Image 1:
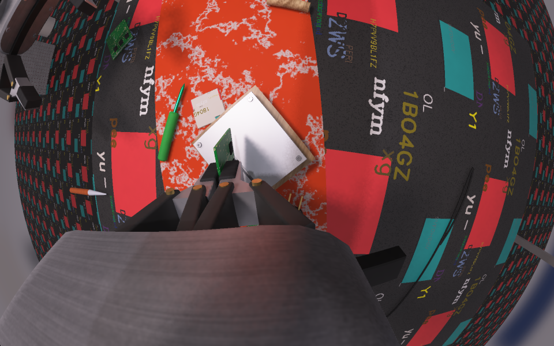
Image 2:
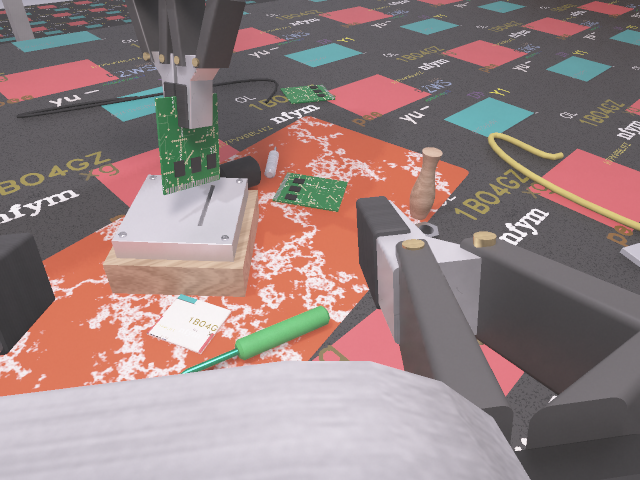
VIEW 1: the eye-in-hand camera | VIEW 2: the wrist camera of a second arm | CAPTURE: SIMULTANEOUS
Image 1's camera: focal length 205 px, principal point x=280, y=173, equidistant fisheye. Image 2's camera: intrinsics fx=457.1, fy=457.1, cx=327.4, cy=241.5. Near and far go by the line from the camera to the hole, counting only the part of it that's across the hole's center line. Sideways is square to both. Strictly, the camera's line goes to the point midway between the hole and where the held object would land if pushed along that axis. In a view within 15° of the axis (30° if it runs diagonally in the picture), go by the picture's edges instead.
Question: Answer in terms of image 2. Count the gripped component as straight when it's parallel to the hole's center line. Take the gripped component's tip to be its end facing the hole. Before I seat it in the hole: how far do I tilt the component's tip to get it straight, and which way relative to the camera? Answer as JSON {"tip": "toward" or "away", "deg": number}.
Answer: {"tip": "away", "deg": 15}

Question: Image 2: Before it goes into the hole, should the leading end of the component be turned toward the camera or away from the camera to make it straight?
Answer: away

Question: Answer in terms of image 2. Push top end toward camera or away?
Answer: toward

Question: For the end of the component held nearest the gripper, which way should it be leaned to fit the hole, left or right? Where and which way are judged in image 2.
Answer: left

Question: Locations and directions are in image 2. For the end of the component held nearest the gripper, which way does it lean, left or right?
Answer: right

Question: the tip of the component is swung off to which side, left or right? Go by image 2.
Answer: left

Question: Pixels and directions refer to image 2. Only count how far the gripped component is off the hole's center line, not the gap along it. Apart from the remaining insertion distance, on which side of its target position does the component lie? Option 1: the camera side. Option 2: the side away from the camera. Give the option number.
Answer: 1

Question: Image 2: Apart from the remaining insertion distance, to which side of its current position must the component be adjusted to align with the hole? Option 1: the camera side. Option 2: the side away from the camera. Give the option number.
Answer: 2

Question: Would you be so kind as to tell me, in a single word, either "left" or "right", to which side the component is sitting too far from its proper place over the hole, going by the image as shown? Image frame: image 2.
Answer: left

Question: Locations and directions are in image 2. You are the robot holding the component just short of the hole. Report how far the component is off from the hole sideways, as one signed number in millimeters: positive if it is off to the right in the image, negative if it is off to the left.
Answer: -7.2 mm
